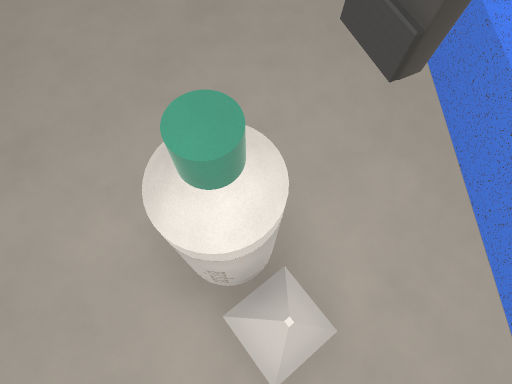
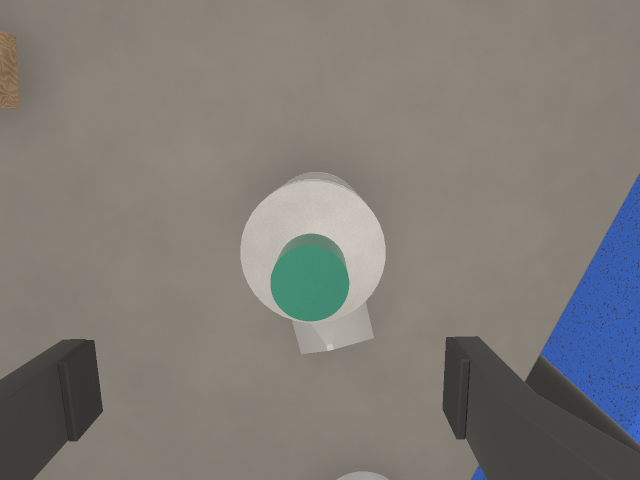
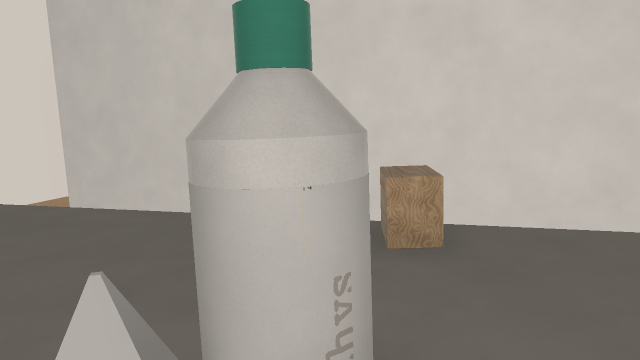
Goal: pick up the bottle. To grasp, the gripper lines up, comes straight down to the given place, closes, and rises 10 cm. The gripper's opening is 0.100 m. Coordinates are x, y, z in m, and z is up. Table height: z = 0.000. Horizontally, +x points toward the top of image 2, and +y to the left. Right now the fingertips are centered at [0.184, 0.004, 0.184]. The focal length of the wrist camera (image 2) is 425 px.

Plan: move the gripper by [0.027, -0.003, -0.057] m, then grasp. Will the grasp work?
Yes.

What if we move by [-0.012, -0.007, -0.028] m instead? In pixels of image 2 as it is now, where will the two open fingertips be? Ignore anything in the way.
[161, 366] and [438, 364]

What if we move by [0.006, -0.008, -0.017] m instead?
[149, 334] and [455, 331]
